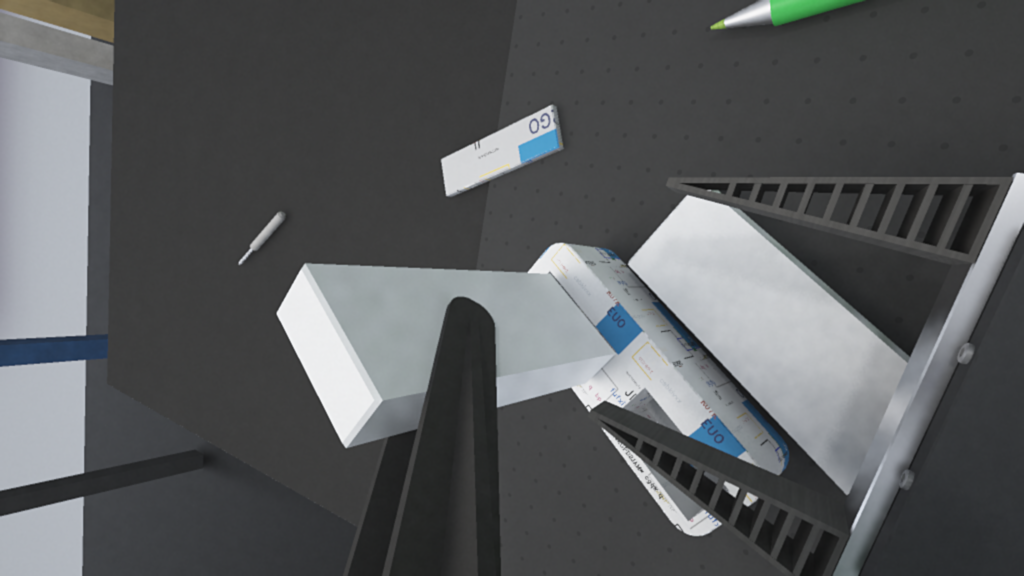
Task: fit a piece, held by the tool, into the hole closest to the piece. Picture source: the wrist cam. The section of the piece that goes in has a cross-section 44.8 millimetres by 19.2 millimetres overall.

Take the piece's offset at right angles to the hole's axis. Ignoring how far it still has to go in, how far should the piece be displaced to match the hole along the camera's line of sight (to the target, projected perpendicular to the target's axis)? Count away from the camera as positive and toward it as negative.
+3 mm
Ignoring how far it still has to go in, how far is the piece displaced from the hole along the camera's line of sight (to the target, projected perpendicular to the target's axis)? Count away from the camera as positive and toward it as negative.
-3 mm
